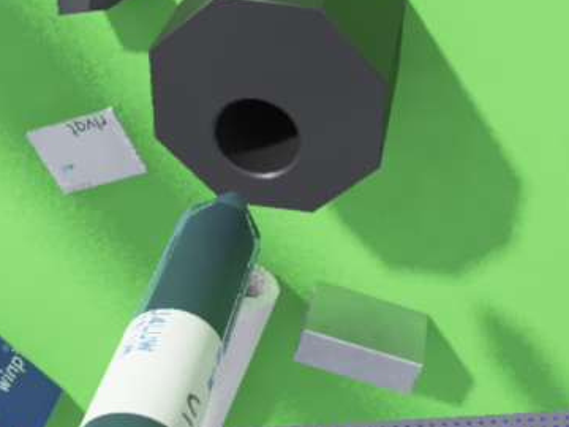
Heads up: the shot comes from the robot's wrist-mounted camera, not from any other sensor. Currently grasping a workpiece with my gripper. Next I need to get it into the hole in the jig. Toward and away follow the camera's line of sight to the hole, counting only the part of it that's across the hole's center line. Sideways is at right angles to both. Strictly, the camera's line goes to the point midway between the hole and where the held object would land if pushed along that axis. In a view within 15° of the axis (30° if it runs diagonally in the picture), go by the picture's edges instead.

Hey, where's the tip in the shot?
(234, 200)

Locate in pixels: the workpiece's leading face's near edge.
(237, 192)

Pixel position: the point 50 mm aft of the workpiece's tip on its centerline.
(183, 326)

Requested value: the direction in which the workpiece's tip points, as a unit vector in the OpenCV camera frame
[-0.02, -0.59, 0.81]

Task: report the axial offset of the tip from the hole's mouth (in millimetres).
32 mm

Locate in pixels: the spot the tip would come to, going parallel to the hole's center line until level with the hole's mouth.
(259, 136)

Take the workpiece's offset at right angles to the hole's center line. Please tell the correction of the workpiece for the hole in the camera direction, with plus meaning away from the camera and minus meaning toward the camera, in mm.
+1 mm

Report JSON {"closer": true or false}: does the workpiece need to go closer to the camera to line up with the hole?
{"closer": false}

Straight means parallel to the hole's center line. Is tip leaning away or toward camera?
away

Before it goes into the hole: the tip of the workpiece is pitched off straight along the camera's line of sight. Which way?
Away from the lens
